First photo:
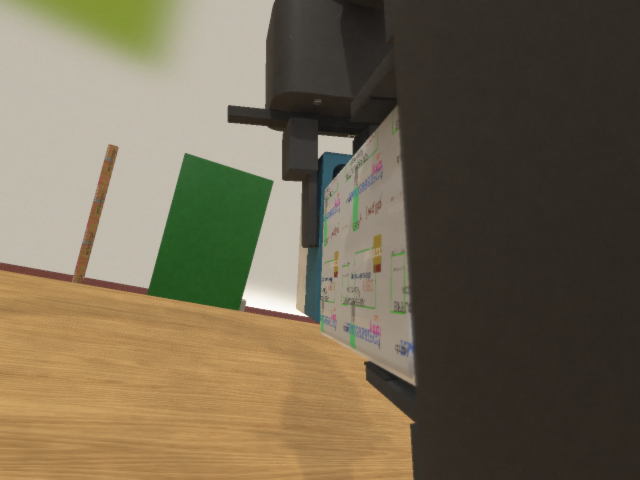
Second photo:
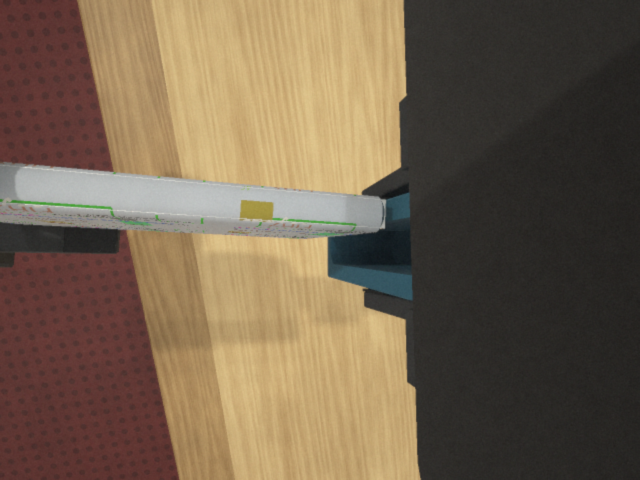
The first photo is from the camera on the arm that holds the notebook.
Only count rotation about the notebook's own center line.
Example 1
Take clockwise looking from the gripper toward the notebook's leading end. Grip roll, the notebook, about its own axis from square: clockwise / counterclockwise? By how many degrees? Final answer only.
Clockwise, 5.9 deg
